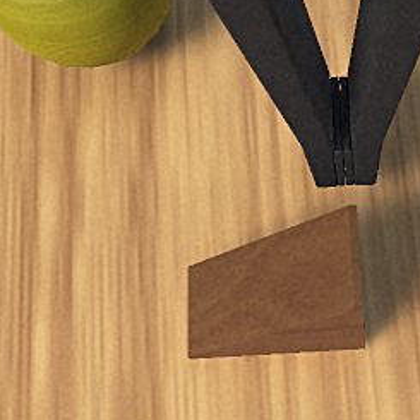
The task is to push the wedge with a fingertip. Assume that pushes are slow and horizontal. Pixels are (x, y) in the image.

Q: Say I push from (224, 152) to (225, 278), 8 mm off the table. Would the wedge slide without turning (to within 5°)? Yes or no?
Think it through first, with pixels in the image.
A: In the image, it goes mostly down.
The center of mass is at (296, 293). Projected to the push's height, it's at (298, 299).
The push's line passes left of the center of mass.
Pushing down, left of the center of mass, turns it counterclockwise.
Answer: No
